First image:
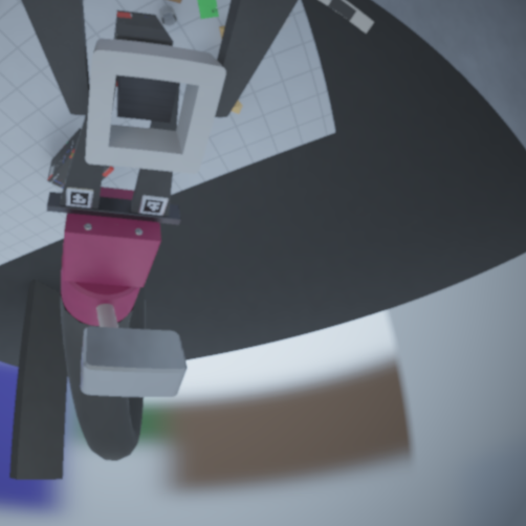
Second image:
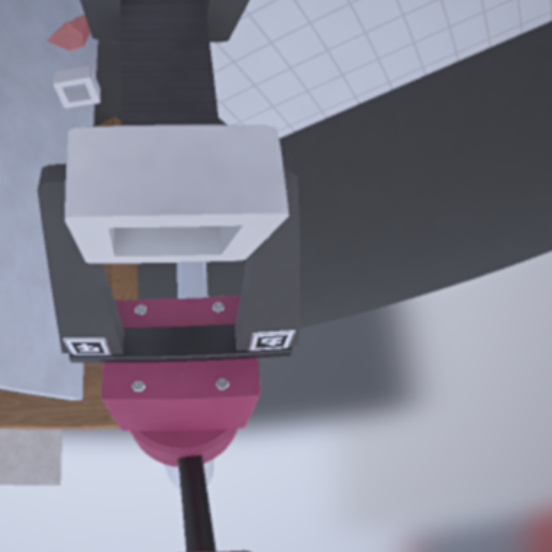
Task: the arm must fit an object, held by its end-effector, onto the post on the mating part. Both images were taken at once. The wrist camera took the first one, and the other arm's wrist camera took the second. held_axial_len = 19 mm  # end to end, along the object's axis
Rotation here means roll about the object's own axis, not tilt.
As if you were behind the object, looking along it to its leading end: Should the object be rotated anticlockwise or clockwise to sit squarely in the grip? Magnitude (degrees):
Anticlockwise, 6 deg
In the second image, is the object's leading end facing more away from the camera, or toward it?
Away
